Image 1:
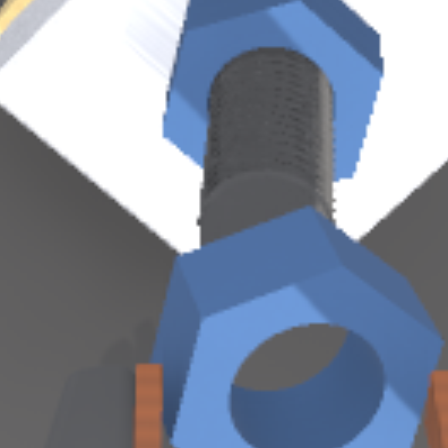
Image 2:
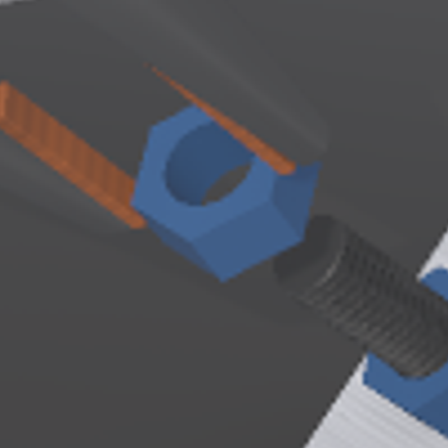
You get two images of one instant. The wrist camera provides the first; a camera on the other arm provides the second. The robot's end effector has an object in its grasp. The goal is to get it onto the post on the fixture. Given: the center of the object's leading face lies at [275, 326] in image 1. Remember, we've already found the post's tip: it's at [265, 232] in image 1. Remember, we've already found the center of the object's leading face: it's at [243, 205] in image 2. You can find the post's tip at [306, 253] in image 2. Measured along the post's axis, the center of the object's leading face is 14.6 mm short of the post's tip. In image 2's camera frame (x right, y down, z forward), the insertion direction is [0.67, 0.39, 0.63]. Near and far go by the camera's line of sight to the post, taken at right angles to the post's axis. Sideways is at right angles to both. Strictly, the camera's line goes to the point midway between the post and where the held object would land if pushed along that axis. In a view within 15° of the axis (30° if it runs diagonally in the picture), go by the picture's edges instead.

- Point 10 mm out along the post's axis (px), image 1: [263, 289]
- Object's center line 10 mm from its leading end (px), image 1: [306, 391]
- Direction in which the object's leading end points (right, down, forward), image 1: [-0.19, -0.49, 0.85]
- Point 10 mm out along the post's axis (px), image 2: [259, 218]
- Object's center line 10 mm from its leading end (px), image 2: [209, 163]
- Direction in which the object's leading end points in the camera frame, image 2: [0.46, 0.44, 0.77]
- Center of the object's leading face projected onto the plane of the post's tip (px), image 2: [313, 255]
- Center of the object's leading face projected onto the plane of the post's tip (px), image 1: [278, 241]
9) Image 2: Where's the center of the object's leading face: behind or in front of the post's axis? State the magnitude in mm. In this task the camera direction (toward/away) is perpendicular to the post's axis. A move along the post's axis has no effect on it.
In front, 1.4 mm
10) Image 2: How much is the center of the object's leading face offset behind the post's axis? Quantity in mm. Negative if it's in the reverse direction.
-1.4
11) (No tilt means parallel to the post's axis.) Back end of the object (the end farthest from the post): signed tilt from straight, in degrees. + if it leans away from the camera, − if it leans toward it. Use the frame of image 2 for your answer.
-10°
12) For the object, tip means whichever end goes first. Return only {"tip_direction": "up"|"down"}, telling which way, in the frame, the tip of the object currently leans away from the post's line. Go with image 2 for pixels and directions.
{"tip_direction": "down"}
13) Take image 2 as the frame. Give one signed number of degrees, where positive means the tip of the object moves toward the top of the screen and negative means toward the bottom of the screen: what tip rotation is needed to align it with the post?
10
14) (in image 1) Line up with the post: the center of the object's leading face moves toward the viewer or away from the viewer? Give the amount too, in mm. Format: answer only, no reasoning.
Toward, 0.8 mm
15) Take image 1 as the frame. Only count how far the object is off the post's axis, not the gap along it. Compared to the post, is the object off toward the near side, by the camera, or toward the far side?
Toward the far side, 0.8 mm.
